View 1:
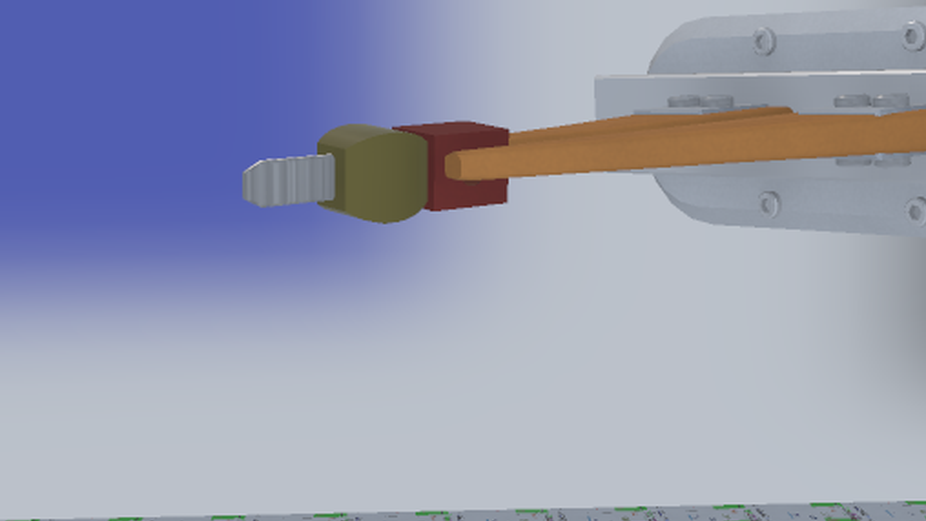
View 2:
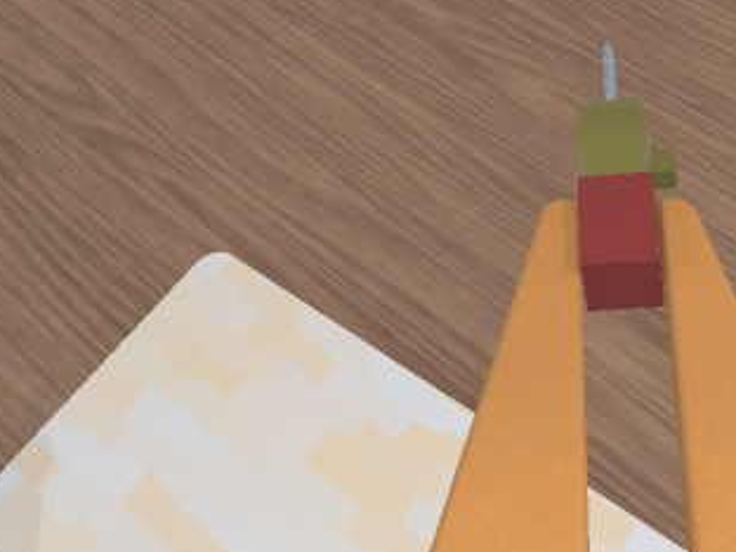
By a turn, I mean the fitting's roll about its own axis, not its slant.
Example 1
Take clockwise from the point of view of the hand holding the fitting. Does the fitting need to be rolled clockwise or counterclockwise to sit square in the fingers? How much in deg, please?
clockwise, 7°
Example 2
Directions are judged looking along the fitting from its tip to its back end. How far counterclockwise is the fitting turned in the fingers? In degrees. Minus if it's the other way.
-7
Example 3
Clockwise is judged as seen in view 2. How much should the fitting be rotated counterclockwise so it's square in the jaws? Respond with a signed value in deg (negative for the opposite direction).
-7
